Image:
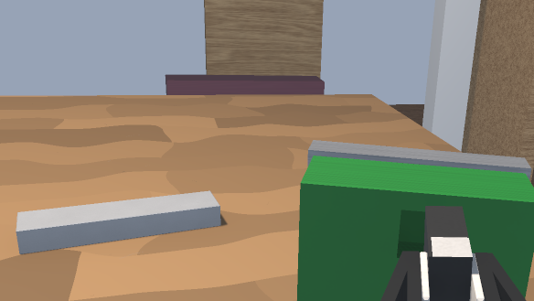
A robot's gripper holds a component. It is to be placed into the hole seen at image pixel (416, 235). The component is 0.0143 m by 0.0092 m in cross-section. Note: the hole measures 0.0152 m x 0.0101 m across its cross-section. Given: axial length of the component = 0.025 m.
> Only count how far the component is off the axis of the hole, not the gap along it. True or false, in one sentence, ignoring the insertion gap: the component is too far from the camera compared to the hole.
False, it is not too far from the camera.

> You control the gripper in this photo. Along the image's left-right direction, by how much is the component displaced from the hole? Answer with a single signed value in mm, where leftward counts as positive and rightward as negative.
-7 mm

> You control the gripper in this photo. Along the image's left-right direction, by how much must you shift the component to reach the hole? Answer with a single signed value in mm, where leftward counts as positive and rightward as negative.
+7 mm

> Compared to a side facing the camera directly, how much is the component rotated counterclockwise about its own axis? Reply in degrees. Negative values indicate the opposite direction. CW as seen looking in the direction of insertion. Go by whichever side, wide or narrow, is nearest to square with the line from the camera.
-9
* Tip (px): (442, 231)
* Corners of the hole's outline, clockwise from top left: (401, 209), (437, 212), (431, 260), (396, 258)
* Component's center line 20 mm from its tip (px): (447, 273)
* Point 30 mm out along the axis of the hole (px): (419, 291)
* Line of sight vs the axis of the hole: 26°
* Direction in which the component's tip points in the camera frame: [0.01, -0.38, 0.93]
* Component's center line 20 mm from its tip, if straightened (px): (448, 270)
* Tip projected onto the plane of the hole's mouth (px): (438, 207)
